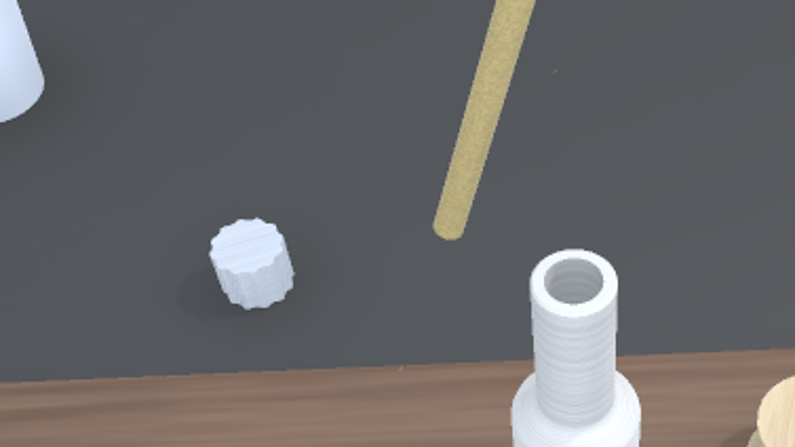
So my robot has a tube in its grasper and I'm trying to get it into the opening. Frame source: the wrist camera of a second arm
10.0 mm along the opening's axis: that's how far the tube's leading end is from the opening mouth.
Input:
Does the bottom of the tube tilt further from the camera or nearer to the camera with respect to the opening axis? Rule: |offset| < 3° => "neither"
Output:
neither
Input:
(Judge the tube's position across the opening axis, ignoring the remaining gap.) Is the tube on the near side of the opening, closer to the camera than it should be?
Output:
No
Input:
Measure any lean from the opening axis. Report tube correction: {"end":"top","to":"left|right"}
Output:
{"end":"top","to":"left"}
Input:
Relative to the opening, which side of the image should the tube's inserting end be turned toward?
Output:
Right
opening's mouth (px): (573, 280)
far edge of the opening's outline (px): (571, 258)
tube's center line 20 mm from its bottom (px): (476, 132)
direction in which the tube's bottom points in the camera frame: [-0.27, 0.50, 0.82]
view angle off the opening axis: 40°
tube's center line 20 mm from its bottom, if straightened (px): (434, 127)
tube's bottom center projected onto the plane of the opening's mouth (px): (454, 271)
